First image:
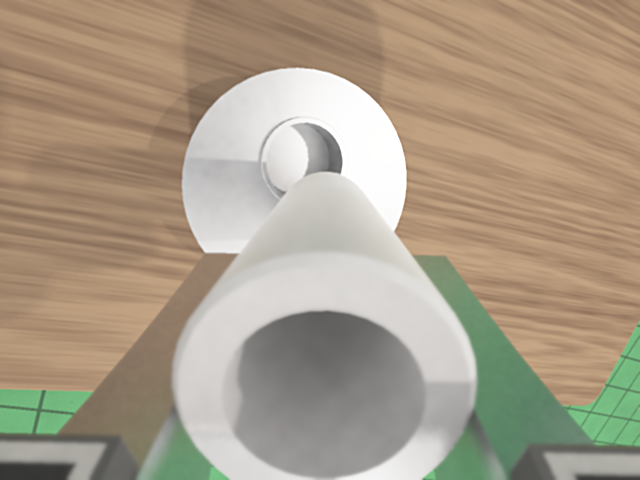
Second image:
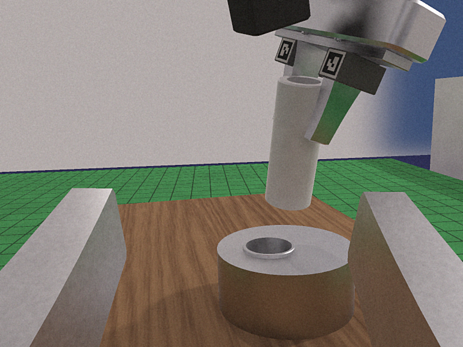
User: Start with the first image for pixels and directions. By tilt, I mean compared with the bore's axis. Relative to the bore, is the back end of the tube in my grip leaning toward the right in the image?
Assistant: No

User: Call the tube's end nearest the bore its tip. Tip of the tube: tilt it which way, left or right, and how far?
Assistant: 15° to the left

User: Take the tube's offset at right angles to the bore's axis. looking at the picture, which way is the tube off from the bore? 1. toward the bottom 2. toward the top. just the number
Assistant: 1
